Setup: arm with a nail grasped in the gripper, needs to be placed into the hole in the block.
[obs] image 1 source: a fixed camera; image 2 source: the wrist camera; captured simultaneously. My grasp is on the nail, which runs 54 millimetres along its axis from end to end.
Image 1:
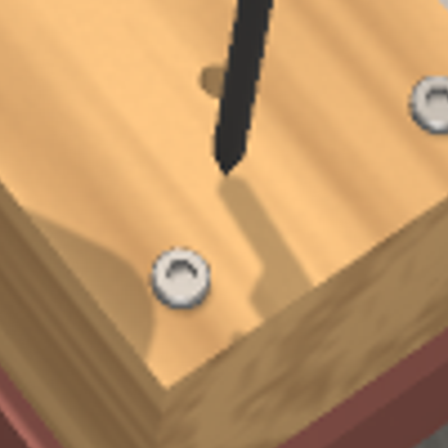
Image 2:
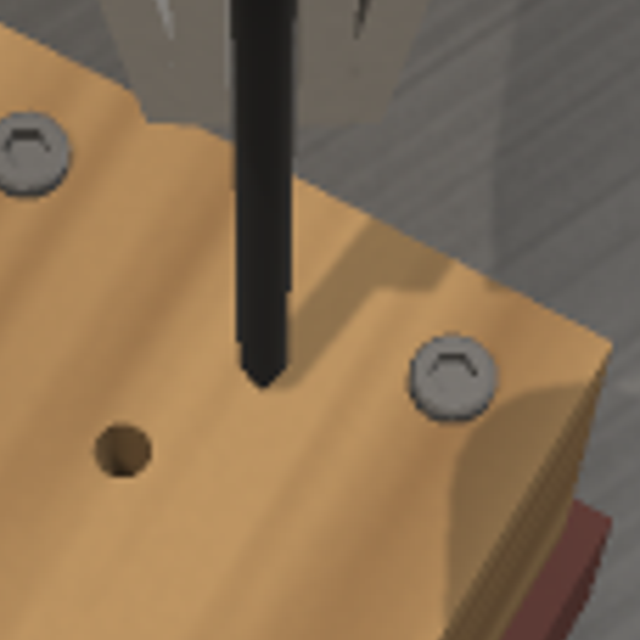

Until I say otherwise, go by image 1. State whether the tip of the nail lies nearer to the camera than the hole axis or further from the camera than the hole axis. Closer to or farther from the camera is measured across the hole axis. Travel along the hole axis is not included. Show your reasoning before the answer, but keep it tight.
Image 1: bottom at (224, 173), hole at (218, 81)
Image 2: bottom at (263, 387), hole at (122, 450)
Let g be the gap along the axis, d the offset away from image 1's camera, and s the offset to the right in image 1
s ≈ 1.6 mm
In image 1 it looks -6.0 mm out along the axis: 0.49 g + 0.87 d = -6.0
In image 2 it looks 6.7 mm across the axis (right is positive): -0.99 d - 0.1 s = 6.7
Solving: g = 0.1 mm, d = -6.9 mm
Final answer: Nearer
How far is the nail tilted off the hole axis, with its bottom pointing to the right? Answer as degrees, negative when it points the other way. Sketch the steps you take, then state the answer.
Bottom at (224, 173)
20 mm back along its center line: (250, 28)
If it were straight, that would be at (251, 28)
The difference has a component of 0.8 px to the left
At about 15.33 px/mm, that's 0.8 / 15.33 = 0.1 mm
Its upper end leans asin(0.1 / 20) = 0° that way
Final answer: 0
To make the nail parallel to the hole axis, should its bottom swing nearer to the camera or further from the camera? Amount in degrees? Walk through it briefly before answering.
Bottom at (224, 173)
20 mm back along its center line: (250, 28)
If it were straight, that would be at (251, 28)
The difference has a component of 0.0 px nearer to the camera
At about 13.53 px/mm, that's 0.0 / 13.53 = 0.0 mm
Its upper end leans asin(0.0 / 20) = 0° that way
Final answer: 0°
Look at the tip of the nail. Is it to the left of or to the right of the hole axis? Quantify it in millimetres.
Right, 1.6 mm
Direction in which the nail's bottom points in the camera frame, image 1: [-0.04, 0.66, 0.75]
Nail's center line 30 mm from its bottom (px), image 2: (263, 61)
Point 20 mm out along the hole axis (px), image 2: (100, 258)
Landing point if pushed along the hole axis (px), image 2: (263, 389)
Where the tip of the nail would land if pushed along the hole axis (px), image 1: (224, 174)
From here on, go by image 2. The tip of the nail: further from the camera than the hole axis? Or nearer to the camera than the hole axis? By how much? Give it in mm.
Further, 2.7 mm
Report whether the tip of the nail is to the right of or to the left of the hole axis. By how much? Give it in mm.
Right, 6.6 mm
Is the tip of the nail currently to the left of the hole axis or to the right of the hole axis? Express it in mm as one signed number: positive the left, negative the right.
-6.6
